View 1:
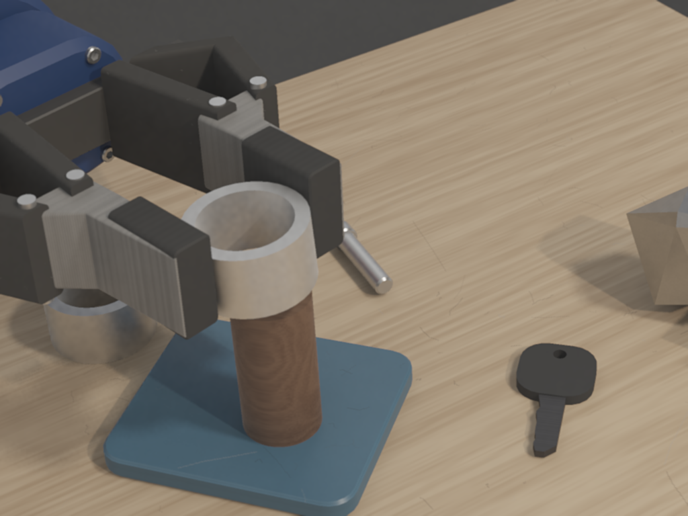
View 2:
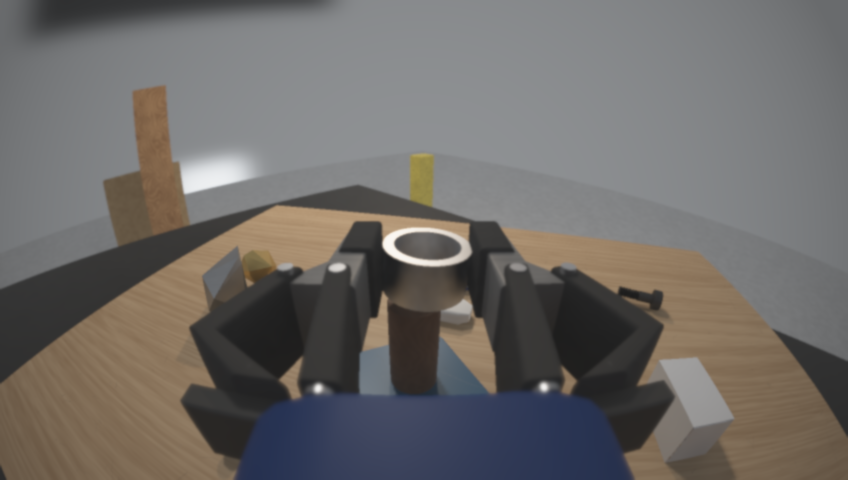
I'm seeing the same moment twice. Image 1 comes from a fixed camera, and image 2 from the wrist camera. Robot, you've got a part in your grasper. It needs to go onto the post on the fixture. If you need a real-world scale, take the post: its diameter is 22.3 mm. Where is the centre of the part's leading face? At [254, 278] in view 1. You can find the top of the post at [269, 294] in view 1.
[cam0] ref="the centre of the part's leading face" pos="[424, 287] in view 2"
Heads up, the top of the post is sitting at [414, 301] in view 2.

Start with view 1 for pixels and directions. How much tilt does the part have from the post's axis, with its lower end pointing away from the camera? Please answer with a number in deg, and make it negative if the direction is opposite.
1
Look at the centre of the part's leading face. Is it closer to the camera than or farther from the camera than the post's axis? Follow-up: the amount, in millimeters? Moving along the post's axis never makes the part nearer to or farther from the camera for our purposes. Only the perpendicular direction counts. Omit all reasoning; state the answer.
2 mm closer
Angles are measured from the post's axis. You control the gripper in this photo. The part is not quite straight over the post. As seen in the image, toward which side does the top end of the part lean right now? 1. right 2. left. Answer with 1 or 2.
2
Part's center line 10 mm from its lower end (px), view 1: [249, 247]
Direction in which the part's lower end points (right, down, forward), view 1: [0.10, 0.78, 0.61]
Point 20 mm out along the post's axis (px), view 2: [414, 257]
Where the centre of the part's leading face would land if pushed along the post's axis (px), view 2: [423, 302]
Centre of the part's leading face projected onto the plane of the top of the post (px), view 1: [257, 300]
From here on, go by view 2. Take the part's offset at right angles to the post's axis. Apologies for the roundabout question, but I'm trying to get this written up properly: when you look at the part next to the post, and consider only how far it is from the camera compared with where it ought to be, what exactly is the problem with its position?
It's too close to the camera
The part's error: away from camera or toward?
Toward the camera.
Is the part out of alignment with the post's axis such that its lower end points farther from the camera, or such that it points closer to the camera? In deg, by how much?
1 degree farther
